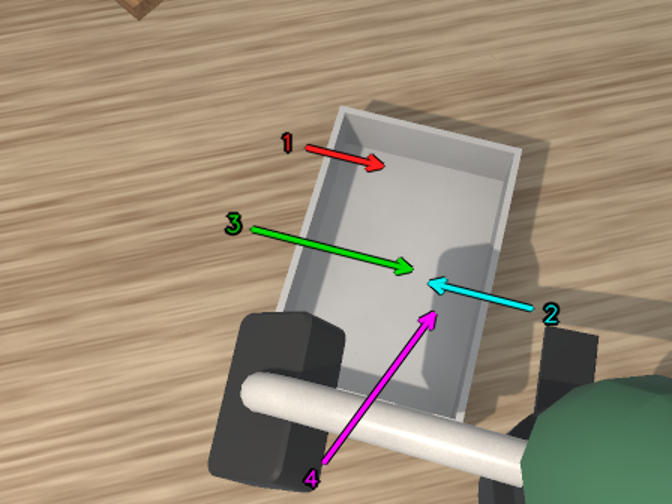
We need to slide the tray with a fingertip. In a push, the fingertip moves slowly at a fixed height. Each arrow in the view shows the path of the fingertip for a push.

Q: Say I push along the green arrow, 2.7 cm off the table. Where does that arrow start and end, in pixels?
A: From (253, 229) to (410, 269)

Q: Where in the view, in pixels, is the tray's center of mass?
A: (394, 271)

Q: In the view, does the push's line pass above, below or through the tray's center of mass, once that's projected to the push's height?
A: Through it

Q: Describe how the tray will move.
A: It slides along with almost no turn.
